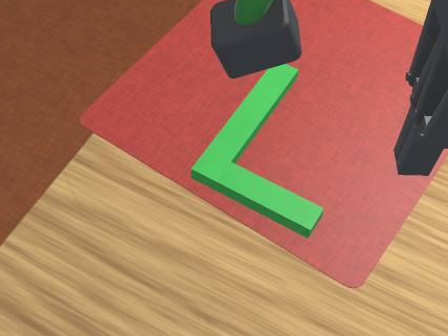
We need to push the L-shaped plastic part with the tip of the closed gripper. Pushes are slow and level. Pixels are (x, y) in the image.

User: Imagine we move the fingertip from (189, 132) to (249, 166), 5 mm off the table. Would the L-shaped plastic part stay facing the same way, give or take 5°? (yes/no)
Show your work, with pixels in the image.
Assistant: In the image, it goes mostly right.
The center of mass is at (254, 148).
The push's line passes below the center of mass.
Pushing right, below the center of mass, turns it counterclockwise.
Answer: no
